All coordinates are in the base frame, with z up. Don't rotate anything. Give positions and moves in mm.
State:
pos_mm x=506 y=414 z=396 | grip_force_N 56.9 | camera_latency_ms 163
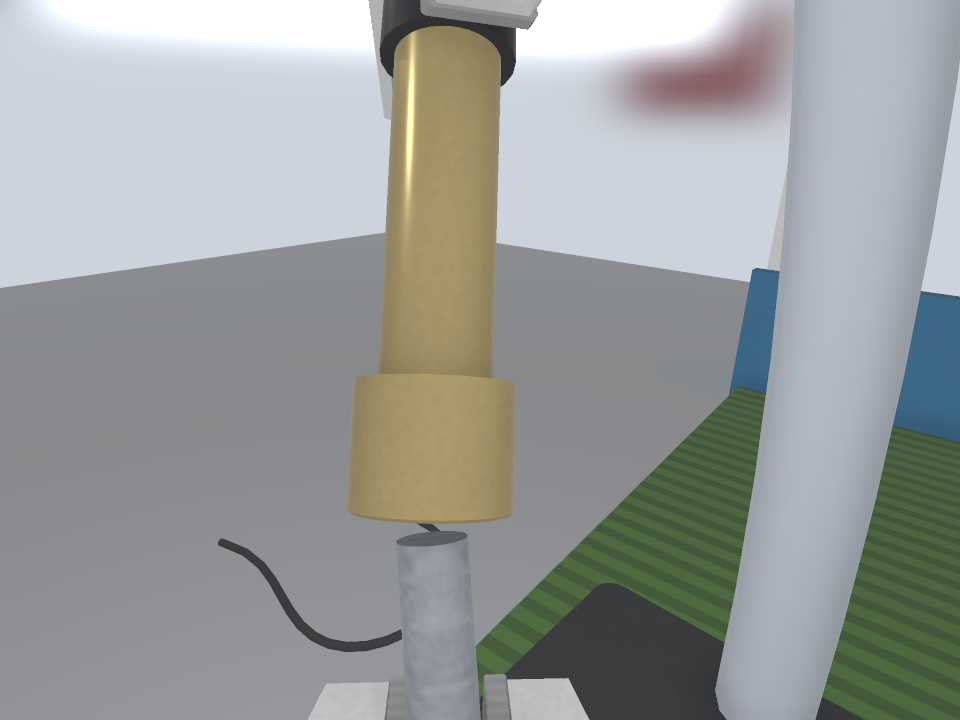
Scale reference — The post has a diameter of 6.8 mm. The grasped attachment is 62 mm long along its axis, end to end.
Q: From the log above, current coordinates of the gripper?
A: x=506 y=414 z=396
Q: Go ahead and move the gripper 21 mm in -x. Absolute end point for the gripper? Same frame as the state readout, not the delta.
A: x=485 y=414 z=396
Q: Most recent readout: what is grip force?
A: 56.9 N
